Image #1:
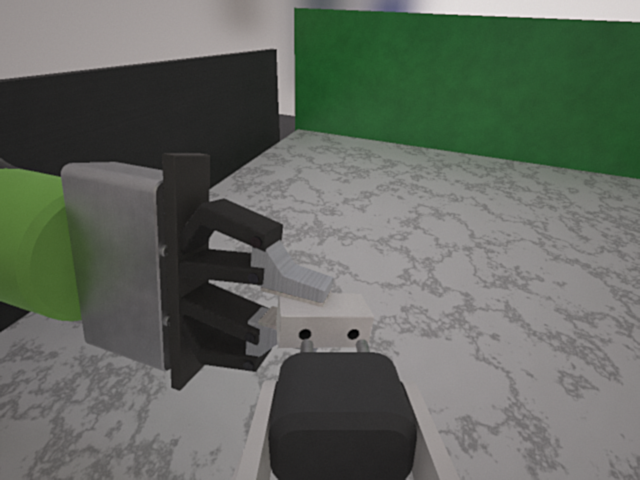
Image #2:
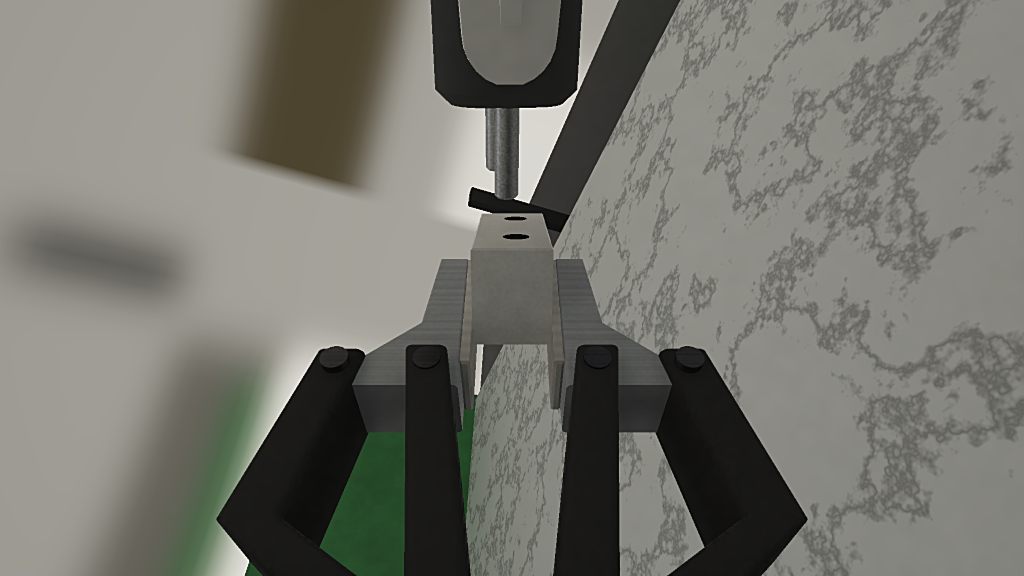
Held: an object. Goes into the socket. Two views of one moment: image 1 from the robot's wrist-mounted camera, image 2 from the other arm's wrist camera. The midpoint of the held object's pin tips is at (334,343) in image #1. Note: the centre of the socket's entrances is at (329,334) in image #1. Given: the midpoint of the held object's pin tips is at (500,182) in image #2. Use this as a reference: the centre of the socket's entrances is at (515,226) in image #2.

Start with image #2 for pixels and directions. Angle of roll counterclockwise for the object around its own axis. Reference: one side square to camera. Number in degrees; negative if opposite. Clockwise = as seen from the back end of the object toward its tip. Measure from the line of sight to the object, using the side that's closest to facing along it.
6
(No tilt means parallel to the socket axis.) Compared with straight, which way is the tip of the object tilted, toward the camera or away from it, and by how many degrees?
Away from the camera, 10°
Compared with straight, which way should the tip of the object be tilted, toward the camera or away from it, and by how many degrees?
Toward the camera, 10°
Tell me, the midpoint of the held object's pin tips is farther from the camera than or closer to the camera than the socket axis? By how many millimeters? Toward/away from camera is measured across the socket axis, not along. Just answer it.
closer, 1 mm
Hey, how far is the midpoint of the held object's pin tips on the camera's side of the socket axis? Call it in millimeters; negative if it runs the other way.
1
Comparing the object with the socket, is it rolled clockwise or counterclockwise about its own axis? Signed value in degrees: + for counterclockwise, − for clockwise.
7
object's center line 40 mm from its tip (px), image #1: (342,461)
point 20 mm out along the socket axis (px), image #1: (342,373)
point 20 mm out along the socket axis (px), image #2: (515,125)
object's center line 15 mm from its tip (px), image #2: (500,103)
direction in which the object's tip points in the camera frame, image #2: [-0.01, 0.89, 0.46]
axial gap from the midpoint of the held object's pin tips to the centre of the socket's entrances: 9 mm
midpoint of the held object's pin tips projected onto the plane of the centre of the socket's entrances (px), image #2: (501,227)
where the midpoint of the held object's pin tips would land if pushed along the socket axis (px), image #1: (329,327)
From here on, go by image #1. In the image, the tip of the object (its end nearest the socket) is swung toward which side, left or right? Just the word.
right
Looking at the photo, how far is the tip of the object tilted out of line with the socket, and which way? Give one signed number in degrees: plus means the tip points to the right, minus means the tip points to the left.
9°
